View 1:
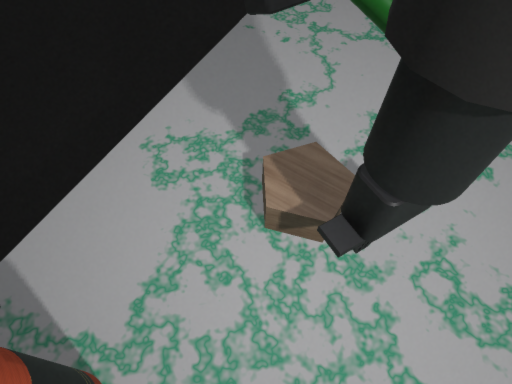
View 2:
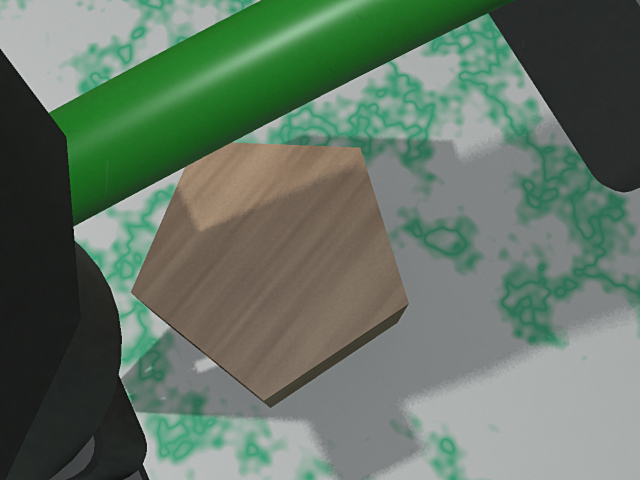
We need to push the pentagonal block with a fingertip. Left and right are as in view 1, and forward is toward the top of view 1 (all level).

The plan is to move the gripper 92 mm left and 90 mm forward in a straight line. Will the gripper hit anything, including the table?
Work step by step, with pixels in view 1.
Path of the gripper's tip: (359, 248) to (247, 160)
Height above the table: 6 mm to 6 mm
After 19 mm, a finger hits the pentagonal block at (329, 225).
Answer: Yes.
